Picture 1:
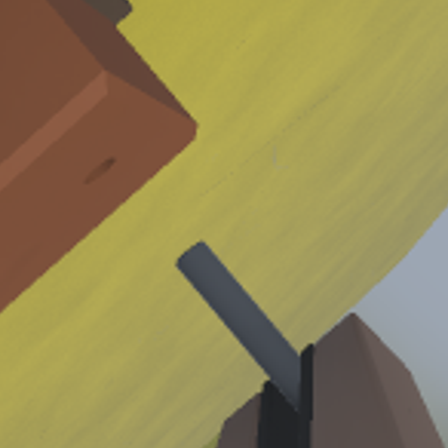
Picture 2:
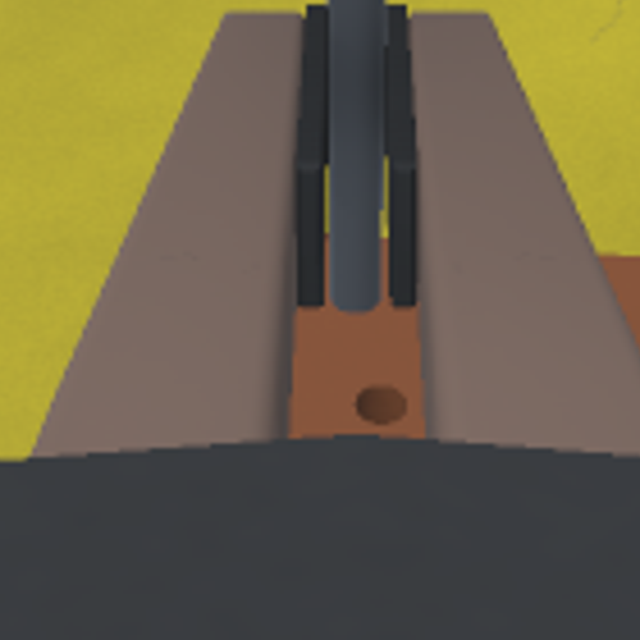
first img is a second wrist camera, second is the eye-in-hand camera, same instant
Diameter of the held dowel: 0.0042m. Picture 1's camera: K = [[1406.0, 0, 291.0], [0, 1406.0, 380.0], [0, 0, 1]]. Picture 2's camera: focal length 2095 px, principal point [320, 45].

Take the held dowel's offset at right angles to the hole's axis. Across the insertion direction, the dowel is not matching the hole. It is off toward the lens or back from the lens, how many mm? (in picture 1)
Toward the lens, 1.7 mm.
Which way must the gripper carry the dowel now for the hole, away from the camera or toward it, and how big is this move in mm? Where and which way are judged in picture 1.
Away from the camera, 1.7 mm.
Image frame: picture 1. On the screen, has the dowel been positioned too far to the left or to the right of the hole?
It has been positioned too far to the right.
